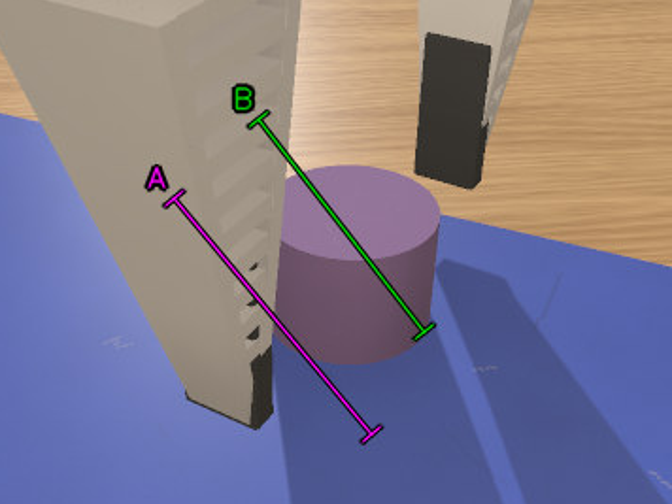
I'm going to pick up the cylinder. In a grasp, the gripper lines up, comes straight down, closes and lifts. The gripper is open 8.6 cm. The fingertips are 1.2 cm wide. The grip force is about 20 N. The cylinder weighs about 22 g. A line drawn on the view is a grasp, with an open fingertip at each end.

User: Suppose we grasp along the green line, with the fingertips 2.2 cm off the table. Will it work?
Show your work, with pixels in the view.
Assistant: Open fingertips: [258, 119] and [424, 332]
Way in: clear.
The fingers overlap it by 0.4 cm from their tips.
Width at the pads: 3.4 cm
Once gripped, the pads press on it head-on.
Weight: about 22 g
Center of mass: [348, 261], 0.2 cm horizontally from the middle of where it's gripped
The pads can hold that.
Answer: Yes
